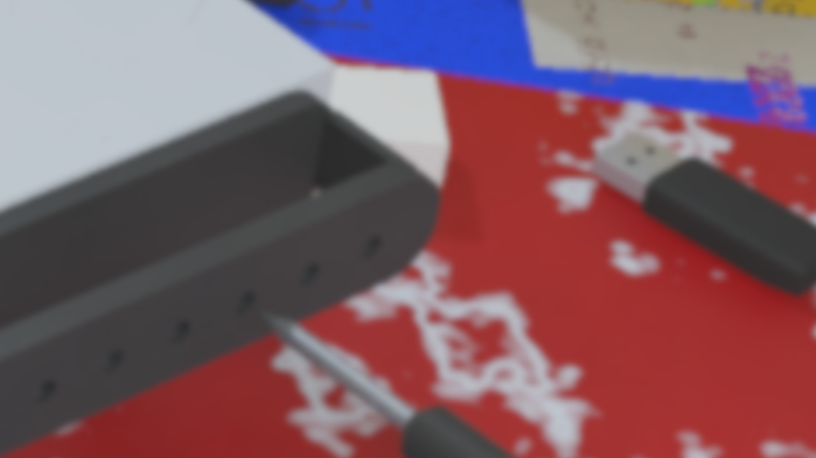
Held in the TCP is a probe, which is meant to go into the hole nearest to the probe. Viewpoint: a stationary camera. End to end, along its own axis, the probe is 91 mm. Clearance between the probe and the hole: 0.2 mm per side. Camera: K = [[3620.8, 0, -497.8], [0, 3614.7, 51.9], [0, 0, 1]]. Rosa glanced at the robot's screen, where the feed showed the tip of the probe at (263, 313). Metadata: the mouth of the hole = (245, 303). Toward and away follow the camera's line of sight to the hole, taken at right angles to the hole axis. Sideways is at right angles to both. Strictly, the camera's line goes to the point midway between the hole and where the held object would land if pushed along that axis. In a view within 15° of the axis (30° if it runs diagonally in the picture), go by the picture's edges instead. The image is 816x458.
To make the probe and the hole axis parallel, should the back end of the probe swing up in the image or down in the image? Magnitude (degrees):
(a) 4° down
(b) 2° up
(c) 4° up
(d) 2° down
d

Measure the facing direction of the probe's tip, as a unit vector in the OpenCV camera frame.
[-0.54, -0.46, 0.70]

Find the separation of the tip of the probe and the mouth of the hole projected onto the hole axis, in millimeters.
3.0 mm

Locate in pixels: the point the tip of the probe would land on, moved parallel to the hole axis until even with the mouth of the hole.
(250, 303)

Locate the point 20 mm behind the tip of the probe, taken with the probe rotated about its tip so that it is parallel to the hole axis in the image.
(352, 384)

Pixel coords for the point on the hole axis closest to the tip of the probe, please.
(258, 313)

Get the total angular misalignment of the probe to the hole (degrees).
2°
